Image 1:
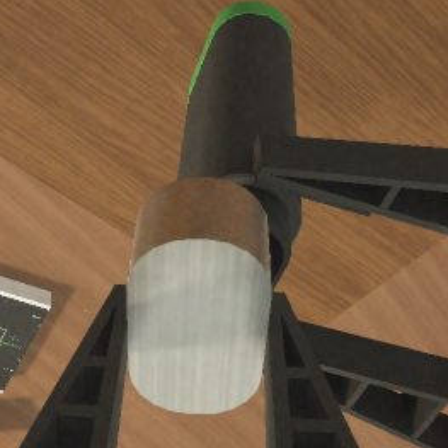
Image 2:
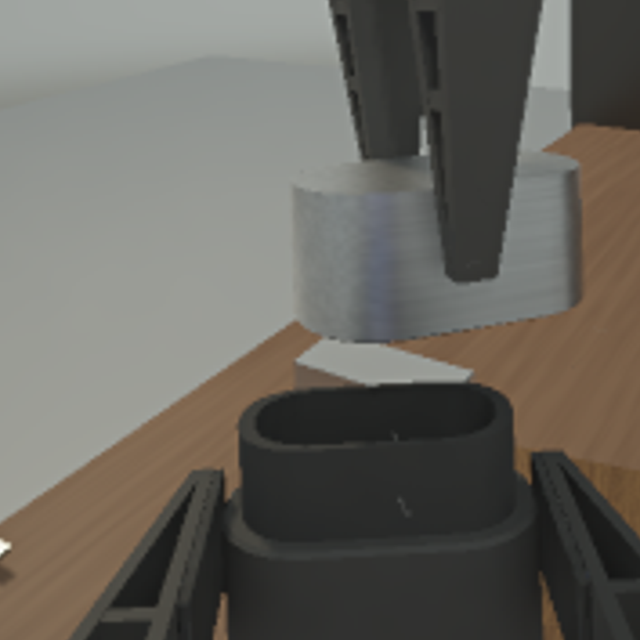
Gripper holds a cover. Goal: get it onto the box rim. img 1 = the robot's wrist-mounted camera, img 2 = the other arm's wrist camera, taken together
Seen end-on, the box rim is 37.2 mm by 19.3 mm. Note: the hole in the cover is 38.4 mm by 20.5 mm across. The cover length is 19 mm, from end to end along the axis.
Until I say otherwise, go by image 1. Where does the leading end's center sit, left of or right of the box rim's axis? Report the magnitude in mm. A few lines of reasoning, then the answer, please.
Leading end at (199, 268), box rim at (228, 284)
Gap along the axis ≈ 11.6 mm
Pushed straight on, it lands at (202, 234)
Its miss has a component of 29.1 px left
Scale that way ≈ 4.69 px/mm
Offset = 29.1 / 4.69 = 6.2 mm
So: 6.2 mm left

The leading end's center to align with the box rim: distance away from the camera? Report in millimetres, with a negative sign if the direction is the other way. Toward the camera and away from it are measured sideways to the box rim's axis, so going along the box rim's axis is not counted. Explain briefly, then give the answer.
Image 1: leading end at (199, 268), box rim at (228, 284)
Image 2: leading end at (441, 301), box rim at (375, 412)
Let g be the gap along the axis, d the offset away from image 1's camera, and s the offset to the right in image 1
s ≈ -6.2 mm
In image 1 it looks -2.8 mm out along the axis: 0.63 g + 0.78 d + 0.02 s = -2.8
In image 2 it looks 14.6 mm out along the axis: 0.92 g - 0.12 d - 0.38 s = 14.6
Solving: g = 11.6 mm, d = -12.8 mm
So: 12.8

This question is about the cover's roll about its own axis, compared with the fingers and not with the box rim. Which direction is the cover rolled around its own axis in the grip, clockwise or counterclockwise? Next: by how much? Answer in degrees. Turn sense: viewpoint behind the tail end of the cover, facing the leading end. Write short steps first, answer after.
Across its leading end, its midline runs from (136, 266) to (263, 271)
Square in the fingers, that would run from (136, 266) to (263, 271)
So it's rolled about 0°
So: 0°

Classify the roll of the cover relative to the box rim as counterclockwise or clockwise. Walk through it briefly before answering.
Across its leading end, its midline runs from (136, 266) to (263, 271)
Matched to the box rim, that would run from (139, 250) to (258, 286)
So it's rolled about 18° counterclockwise
So: counterclockwise
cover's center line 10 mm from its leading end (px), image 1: (197, 301)
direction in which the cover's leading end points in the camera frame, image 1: [0.12, -0.65, 0.75]
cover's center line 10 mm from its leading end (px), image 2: (438, 233)
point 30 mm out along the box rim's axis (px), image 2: (365, 191)
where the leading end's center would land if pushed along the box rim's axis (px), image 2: (444, 379)

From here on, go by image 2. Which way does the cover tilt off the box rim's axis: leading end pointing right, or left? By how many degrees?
0°

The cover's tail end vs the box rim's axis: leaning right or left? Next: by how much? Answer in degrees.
0°

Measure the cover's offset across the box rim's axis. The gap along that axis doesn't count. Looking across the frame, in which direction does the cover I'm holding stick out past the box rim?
To the right.

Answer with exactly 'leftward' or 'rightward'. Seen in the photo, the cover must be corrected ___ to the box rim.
leftward
